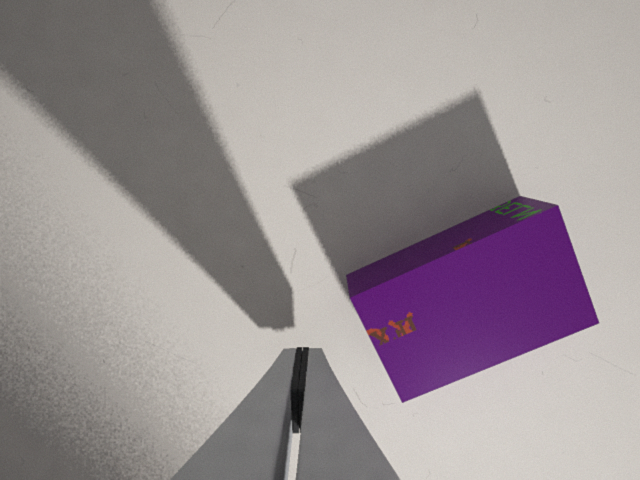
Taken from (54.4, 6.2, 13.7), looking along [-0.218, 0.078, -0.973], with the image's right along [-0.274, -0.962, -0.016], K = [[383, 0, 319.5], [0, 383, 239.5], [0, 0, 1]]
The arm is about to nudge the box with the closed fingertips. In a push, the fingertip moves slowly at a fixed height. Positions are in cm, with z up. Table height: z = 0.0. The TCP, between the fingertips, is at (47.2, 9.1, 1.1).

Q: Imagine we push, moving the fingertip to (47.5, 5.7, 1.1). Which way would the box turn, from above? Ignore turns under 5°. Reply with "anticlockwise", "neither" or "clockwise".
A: neither

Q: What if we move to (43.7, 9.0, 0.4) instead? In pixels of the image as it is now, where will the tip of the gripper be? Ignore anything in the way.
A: (330, 429)
